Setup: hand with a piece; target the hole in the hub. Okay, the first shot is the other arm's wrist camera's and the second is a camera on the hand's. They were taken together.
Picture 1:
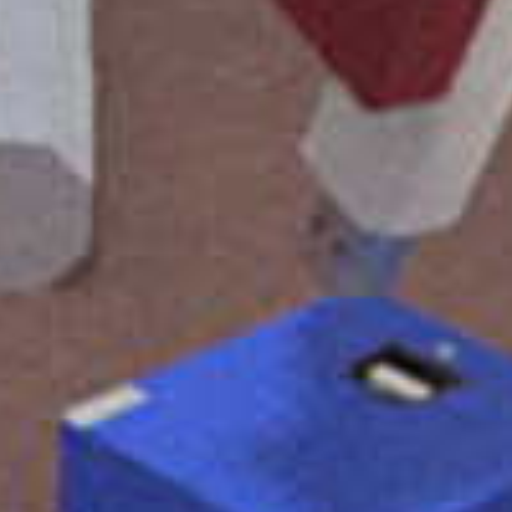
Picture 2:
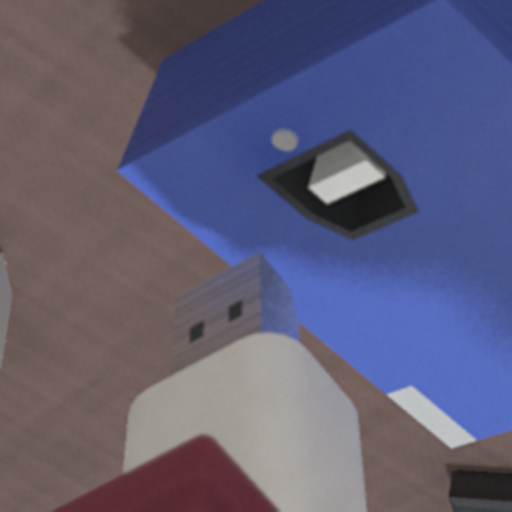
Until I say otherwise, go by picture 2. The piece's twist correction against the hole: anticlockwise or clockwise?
The twist correction is anticlockwise.
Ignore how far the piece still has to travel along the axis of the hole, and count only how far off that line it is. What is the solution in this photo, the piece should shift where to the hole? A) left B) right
B
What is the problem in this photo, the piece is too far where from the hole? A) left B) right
A
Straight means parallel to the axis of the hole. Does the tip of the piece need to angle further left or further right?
Further right
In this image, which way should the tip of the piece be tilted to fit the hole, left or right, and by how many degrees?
Right, 11 degrees
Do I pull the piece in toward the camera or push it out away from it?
Pull it in toward the camera, 7 mm.
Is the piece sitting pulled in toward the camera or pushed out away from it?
Pushed out away from the camera, 7 mm.
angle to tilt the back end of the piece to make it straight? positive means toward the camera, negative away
-17°
